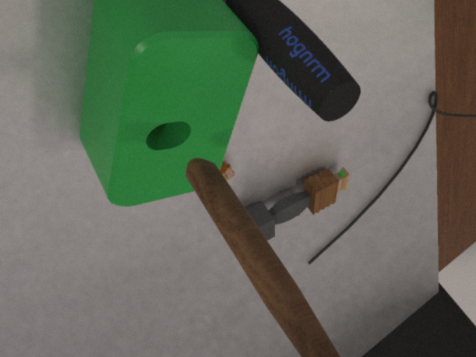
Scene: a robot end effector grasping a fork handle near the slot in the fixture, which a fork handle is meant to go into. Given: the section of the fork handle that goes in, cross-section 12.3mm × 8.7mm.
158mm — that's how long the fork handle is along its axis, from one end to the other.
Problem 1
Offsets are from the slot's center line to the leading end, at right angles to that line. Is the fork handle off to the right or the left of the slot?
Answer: It's off to the right.
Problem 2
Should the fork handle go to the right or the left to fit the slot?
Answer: It should go to the left.
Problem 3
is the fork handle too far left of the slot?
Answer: no
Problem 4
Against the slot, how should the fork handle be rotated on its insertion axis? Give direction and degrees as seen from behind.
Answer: Anticlockwise 21°
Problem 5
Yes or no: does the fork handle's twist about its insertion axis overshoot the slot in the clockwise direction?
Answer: Yes
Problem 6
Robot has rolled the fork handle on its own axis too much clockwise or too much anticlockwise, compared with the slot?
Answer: clockwise
